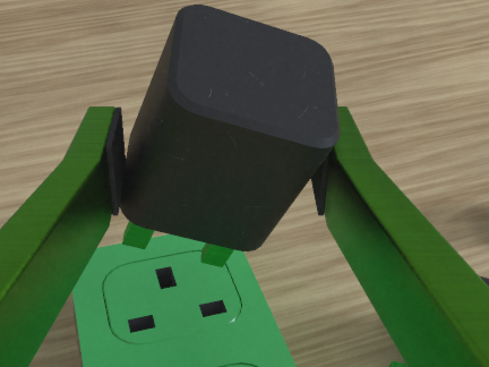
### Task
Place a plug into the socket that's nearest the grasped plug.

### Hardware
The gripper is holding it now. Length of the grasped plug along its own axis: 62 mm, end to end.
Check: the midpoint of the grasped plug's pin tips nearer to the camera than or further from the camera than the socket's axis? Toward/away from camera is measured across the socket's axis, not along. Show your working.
Tip at (176, 222), socket at (170, 293)
Gap along the axis ≈ 32.2 mm
Pushed straight in, it lands at (180, 304)
Its miss has a component of 10.8 px nearer to the camera
Scale that way ≈ 2.36 px/mm
Offset = 10.8 / 2.36 = 4.6 mm
=> Nearer
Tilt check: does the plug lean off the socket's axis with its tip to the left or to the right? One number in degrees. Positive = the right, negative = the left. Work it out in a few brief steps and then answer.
Tip at (176, 222)
50 mm back along its center line: (239, 104)
If it were straight, that would be at (167, 61)
The difference has a component of 67.7 px to the right
At about 4.23 px/mm, that's 67.7 / 4.23 = 16.0 mm
Its back end leans asin(16.0 / 50) = 19° that way, so its tip points to the left
=> -19
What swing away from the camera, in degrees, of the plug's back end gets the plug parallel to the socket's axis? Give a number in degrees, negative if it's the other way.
17
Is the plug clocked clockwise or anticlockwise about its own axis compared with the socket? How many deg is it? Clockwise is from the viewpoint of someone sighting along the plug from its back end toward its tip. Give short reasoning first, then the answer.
Across its tip, its midline runs from (127, 210) to (223, 234)
Matched to the socket, that would run from (127, 222) to (222, 222)
So it's rolled about 16° clockwise
=> Clockwise, 16°
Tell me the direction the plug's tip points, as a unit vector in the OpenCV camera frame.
[-0.34, 0.62, 0.71]
